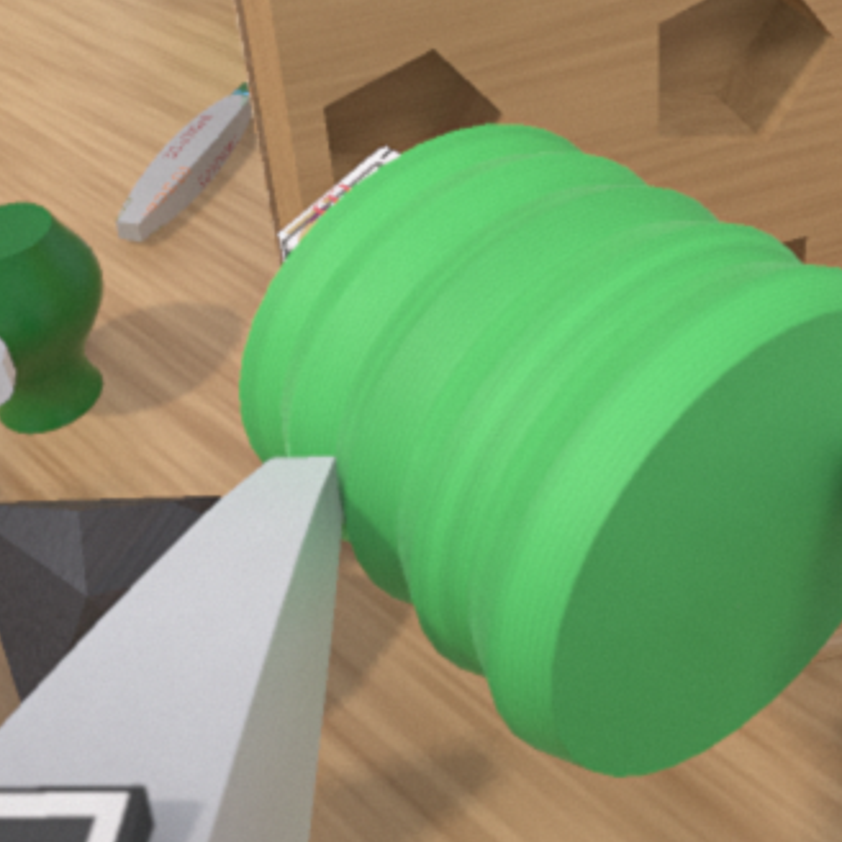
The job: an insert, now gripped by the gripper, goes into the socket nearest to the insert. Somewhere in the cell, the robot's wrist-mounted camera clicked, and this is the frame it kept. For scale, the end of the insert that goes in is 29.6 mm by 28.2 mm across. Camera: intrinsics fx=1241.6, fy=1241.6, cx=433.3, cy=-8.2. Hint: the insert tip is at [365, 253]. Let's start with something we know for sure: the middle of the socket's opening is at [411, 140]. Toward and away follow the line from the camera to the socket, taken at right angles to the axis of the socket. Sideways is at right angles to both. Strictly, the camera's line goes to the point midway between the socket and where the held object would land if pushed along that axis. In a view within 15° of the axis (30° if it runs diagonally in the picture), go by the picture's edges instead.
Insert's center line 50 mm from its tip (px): [628, 439]
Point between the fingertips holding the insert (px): [587, 469]
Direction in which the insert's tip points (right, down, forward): [-0.59, -0.22, 0.78]
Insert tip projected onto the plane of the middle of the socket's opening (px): [324, 153]
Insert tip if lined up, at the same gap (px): [463, 236]

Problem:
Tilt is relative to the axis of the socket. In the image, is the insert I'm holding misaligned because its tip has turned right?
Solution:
No

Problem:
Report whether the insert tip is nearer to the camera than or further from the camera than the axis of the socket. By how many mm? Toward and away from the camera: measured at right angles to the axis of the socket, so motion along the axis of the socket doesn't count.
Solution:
Nearer, 5 mm

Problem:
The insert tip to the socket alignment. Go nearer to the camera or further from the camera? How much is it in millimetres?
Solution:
Further, 5 mm
